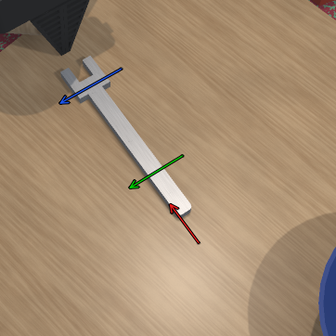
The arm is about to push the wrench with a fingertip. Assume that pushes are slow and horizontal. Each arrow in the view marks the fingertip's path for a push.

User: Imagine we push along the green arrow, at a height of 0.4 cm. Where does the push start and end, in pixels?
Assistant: From [182, 155] to [130, 187]

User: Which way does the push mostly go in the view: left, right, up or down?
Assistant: left

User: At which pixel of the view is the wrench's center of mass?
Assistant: [123, 129]

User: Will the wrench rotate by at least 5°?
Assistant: Yes.
